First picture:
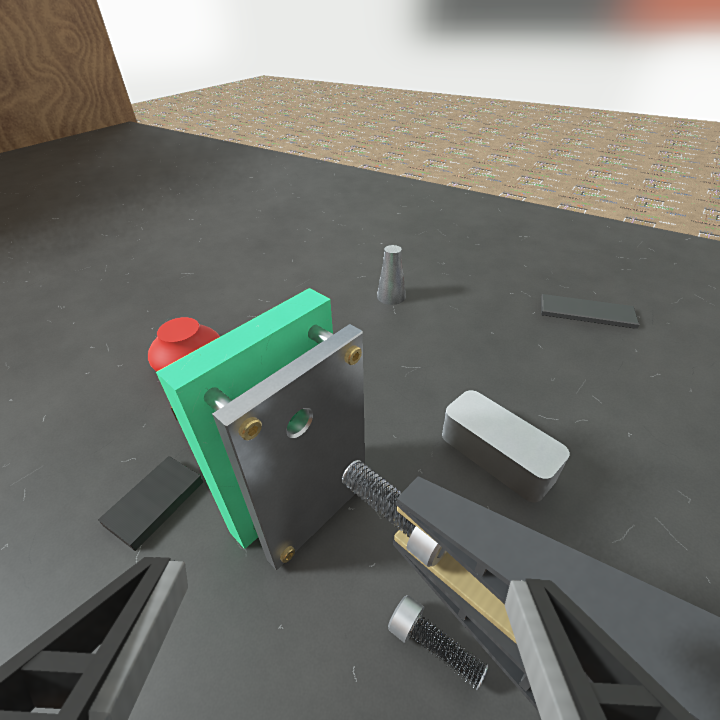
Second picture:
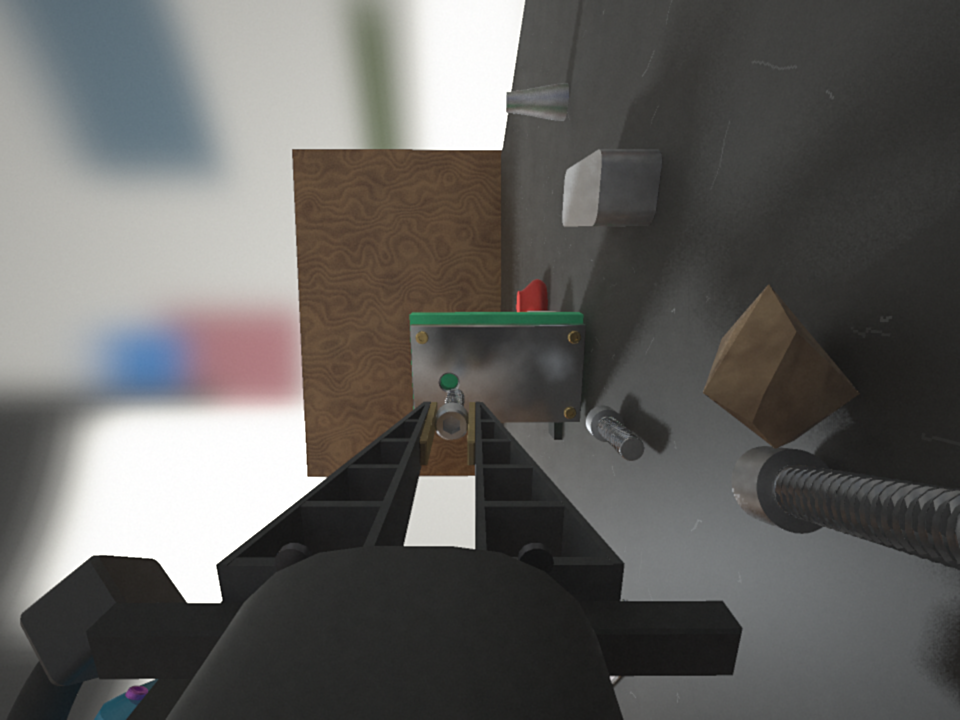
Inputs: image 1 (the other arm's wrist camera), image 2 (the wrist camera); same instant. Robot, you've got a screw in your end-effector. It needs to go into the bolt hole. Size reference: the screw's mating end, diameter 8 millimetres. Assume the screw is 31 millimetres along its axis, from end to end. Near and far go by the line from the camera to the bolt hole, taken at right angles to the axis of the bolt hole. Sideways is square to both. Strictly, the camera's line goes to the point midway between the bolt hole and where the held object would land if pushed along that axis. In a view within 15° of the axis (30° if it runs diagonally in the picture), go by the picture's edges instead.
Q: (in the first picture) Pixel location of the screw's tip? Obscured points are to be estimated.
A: [351, 471]
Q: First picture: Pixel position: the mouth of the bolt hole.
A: [300, 423]
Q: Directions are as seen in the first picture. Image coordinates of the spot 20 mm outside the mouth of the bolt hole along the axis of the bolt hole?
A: [349, 461]
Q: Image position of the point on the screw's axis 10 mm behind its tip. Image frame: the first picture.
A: [378, 493]
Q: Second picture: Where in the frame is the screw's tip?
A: [455, 396]
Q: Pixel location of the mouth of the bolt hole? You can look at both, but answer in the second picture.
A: [449, 382]
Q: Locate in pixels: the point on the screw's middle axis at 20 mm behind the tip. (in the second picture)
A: [453, 414]
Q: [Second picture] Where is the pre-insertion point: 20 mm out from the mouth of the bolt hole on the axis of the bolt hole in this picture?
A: [446, 396]
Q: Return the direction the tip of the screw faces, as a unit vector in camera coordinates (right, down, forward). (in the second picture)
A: [-0.01, -0.24, 0.97]
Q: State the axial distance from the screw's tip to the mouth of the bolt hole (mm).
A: 20.6
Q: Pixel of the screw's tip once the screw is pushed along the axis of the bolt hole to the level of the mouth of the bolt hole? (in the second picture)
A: [457, 382]
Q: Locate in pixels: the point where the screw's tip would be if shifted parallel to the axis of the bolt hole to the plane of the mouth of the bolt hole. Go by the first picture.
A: [301, 431]
